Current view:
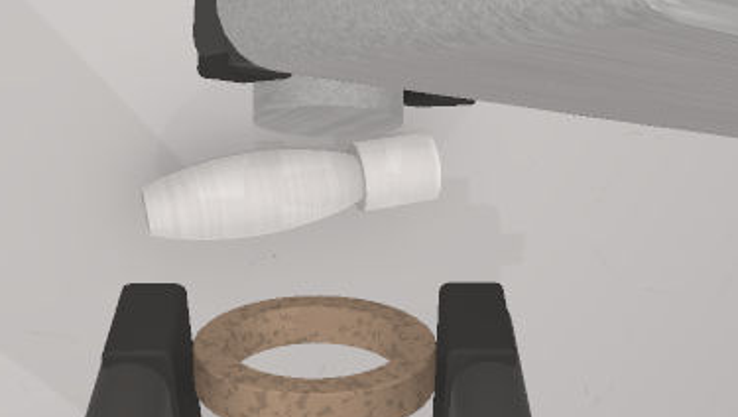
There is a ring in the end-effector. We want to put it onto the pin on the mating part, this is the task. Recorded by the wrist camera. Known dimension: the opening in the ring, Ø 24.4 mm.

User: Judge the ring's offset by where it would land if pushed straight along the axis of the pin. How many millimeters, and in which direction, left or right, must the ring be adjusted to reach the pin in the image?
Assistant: 1.9 mm, right
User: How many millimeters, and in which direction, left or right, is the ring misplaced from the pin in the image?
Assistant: 1.9 mm, left
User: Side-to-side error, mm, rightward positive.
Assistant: -1.9 mm
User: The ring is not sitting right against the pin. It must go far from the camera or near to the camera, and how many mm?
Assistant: Far from the camera, by 17.7 mm.
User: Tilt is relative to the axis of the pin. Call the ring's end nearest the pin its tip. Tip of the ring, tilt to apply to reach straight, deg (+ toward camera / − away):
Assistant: -24.4°
